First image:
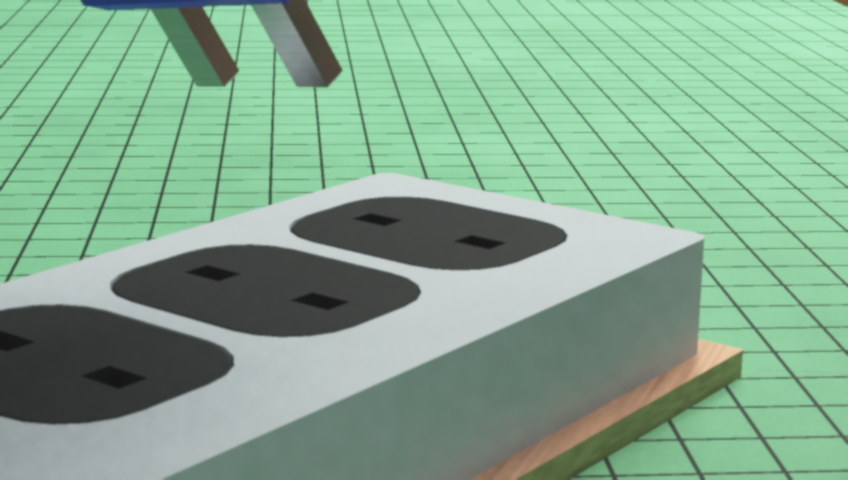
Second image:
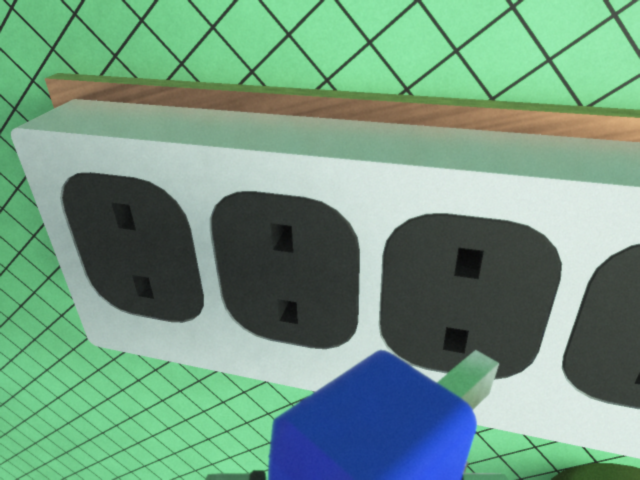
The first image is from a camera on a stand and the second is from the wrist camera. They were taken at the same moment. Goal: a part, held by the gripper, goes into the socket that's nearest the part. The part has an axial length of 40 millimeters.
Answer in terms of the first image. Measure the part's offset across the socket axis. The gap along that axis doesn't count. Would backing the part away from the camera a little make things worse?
Yes
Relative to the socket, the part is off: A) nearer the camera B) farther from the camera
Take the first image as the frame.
B
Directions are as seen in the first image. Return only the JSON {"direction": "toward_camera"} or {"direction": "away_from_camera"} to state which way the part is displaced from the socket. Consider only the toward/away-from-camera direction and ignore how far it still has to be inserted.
{"direction": "away_from_camera"}
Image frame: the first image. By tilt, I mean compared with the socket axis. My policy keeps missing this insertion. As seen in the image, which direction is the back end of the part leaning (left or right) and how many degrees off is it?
Left, 26 degrees
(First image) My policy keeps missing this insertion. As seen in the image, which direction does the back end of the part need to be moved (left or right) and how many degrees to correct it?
Right, 26 degrees
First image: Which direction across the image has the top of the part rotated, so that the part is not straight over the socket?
Left
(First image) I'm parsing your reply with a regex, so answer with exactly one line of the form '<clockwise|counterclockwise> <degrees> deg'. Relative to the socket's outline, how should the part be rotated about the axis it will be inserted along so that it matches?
counterclockwise 2 deg
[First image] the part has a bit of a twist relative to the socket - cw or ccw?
cw
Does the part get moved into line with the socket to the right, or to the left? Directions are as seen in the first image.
left
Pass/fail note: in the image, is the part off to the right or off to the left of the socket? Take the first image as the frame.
Off to the right
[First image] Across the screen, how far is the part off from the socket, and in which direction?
1.0 mm to the right
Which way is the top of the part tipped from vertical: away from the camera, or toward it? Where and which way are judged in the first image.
toward
